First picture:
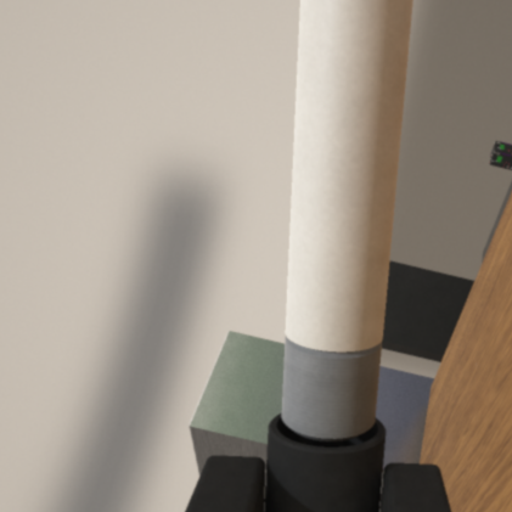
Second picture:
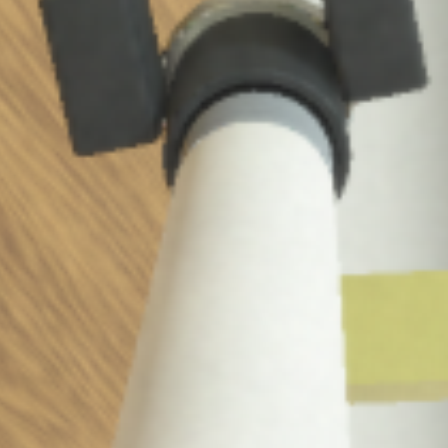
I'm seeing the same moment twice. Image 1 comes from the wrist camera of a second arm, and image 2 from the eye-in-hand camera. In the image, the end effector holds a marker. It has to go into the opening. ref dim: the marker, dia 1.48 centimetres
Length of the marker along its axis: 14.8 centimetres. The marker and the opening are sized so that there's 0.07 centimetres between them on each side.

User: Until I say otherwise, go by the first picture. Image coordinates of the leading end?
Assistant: (328, 421)
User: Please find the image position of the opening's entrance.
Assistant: (327, 425)
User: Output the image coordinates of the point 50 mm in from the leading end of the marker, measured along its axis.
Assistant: (350, 92)
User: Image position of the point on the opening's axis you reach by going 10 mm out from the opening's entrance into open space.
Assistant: (331, 365)
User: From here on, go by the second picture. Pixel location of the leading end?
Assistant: (256, 162)
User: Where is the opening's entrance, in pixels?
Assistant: (257, 159)
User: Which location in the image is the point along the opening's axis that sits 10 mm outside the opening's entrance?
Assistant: (257, 192)
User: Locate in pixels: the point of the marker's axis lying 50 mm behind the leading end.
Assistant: (244, 311)
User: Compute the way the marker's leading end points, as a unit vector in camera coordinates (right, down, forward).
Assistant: [-0.09, -0.16, 0.98]
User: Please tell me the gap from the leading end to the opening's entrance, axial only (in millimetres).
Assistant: 0.7 mm
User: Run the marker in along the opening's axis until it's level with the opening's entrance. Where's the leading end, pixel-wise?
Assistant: (256, 160)
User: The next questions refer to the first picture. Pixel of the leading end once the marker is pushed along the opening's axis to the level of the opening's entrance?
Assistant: (328, 425)
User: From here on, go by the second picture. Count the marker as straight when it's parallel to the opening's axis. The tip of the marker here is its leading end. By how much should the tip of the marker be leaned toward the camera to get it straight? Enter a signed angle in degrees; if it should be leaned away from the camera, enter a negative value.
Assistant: 5.0°
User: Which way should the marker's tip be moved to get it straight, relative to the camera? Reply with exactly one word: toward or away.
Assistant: toward
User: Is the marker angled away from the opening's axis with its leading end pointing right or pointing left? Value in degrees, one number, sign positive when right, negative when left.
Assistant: 1.1
